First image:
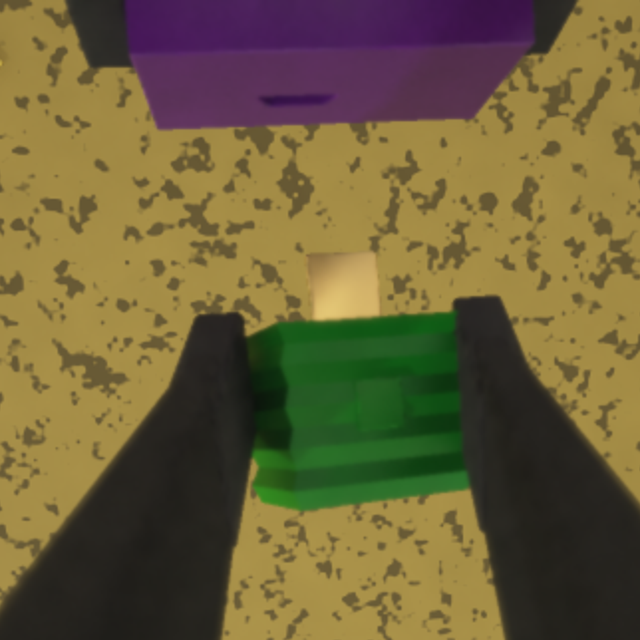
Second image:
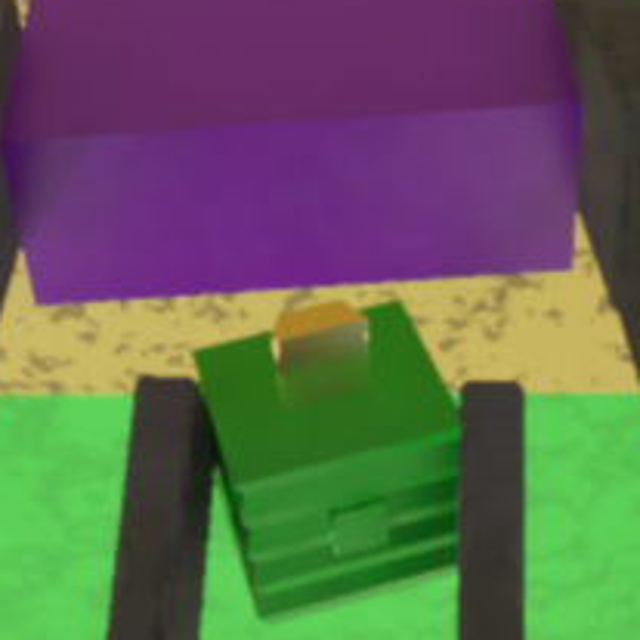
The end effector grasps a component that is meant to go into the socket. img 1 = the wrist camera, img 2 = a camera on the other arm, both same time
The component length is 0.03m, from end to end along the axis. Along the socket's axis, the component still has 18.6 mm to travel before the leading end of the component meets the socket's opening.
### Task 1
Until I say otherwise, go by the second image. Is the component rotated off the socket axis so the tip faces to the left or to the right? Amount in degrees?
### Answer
2° left
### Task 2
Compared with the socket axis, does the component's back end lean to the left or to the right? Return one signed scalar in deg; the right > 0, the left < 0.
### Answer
2
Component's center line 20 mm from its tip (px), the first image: (352, 416)
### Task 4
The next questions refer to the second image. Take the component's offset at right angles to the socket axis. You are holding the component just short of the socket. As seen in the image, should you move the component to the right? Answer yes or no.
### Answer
No
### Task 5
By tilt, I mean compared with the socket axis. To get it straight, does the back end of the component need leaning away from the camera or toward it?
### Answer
Away from the camera
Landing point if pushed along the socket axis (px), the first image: (326, 100)
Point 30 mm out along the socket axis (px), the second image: (285, 406)
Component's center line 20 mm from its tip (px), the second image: (332, 466)
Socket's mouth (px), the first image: (296, 100)
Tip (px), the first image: (336, 255)
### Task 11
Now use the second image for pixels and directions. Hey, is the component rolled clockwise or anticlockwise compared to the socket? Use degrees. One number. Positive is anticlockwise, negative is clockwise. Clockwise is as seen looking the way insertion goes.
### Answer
-14
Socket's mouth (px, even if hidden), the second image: (260, 162)
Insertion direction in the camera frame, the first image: [-0.06, -0.99, -0.11]
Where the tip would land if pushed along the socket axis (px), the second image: (301, 158)
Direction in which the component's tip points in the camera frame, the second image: [-0.09, -0.79, -0.61]
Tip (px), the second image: (314, 317)
